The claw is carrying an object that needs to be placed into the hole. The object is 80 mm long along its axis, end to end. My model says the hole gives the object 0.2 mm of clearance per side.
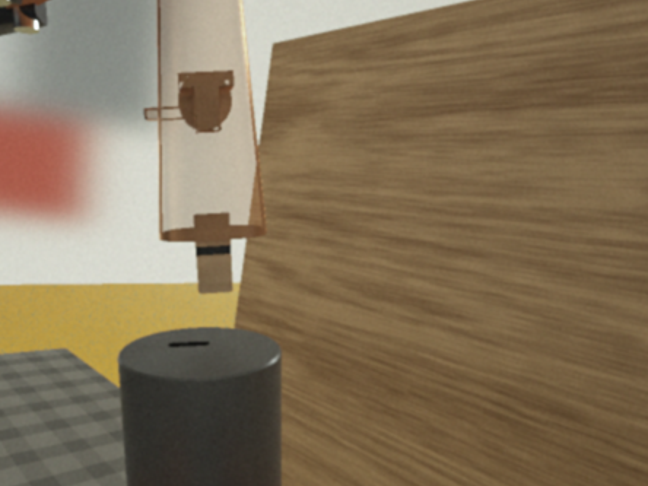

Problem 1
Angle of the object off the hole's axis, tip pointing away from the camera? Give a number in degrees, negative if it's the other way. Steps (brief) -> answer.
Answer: Tip at (215, 291)
30 mm back along its center line: (204, 98)
If it were straight, that would be at (209, 100)
The difference has a component of 2.6 px closer to the camera
At about 1.18 px/mm, that's 2.6 / 1.18 = 2.2 mm
Its back end leans asin(2.2 / 30) = 4° that way, so its tip points farther from the camera
=> +4

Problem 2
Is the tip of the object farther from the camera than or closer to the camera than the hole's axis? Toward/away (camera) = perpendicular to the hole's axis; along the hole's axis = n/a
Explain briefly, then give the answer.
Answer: Tip at (215, 291), hole at (188, 344)
Gap along the axis ≈ 6.1 mm
Pushed straight in, it lands at (216, 327)
Its miss has a component of 15.8 px farther from the camera
Scale that way ≈ 1.8 px/mm
Offset = 15.8 / 1.8 = 8.8 mm
=> farther

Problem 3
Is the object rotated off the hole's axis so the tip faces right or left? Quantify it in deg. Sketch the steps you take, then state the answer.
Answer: Tip at (215, 291)
30 mm back along its center line: (204, 98)
If it were straight, that would be at (209, 100)
The difference has a component of 5.3 px left
At about 6.61 px/mm, that's 5.3 / 6.61 = 0.8 mm
Its back end leans asin(0.8 / 30) = 2° that way, so its tip points right
=> right, 2°

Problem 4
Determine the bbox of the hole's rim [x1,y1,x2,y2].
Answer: [167, 340, 209, 347]

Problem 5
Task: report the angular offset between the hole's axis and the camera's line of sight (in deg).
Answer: 72°
